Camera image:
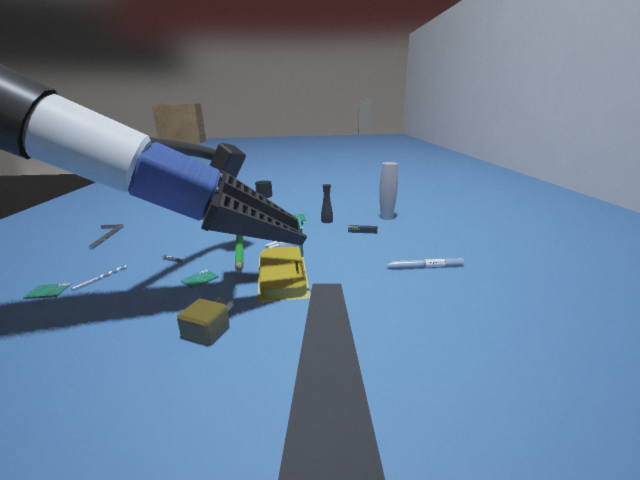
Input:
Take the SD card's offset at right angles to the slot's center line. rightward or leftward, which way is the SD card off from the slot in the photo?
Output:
rightward
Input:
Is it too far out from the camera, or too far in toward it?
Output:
Too far in toward the camera, 3.0 mm.
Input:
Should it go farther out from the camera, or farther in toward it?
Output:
Farther out from the camera, 3.0 mm.
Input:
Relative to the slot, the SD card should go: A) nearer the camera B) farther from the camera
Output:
B
